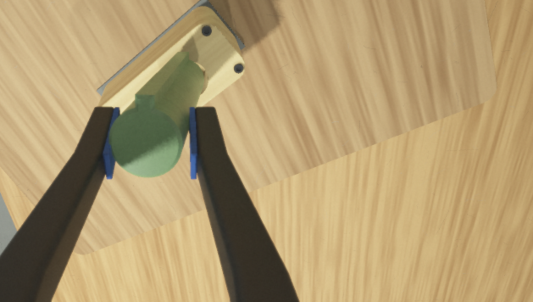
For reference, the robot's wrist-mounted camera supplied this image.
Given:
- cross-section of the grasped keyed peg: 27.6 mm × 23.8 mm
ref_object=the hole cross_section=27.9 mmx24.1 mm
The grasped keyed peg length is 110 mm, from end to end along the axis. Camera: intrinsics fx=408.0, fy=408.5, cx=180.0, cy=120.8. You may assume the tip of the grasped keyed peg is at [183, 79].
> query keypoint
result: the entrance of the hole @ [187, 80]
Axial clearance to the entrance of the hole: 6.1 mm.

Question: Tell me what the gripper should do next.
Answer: Tilt the grasped keyed peg's back end 6.2 degrees right and 12.0 degrees farther from the camera, pivoting on its tip. Roll it 41.0 degrees counterclockwise, as seen from its back end. Move the grasped keyed peg 2.6 mm right and 3.4 mm farther from the camera. Then guide it straight in.
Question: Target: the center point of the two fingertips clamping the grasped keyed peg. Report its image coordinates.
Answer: [155, 118]
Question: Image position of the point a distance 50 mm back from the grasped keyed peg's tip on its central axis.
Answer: [171, 99]
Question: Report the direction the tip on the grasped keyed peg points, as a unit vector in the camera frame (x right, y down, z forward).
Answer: [0.12, -0.28, 0.95]
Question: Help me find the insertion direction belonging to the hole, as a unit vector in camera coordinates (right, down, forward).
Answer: [0.00, -0.48, 0.88]
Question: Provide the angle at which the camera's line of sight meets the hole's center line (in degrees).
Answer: 22.9 degrees
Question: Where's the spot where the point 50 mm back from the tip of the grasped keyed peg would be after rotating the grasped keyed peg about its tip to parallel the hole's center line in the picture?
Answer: [183, 121]
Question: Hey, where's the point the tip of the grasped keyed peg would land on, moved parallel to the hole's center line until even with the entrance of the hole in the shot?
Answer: [183, 75]
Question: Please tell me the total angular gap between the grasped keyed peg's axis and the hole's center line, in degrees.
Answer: 13.5 degrees
